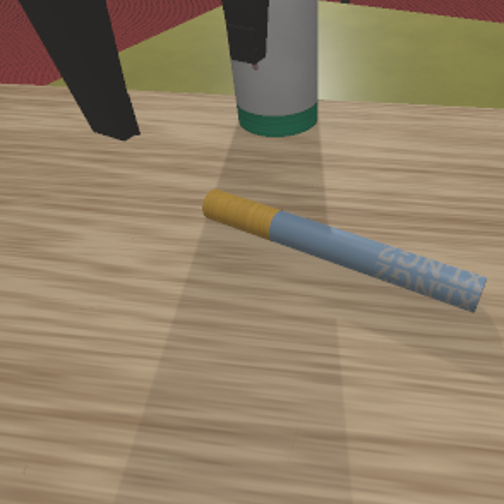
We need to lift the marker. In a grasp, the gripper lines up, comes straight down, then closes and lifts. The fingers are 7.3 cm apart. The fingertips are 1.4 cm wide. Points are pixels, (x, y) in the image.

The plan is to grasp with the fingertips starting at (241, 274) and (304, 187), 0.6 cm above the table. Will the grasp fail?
No.
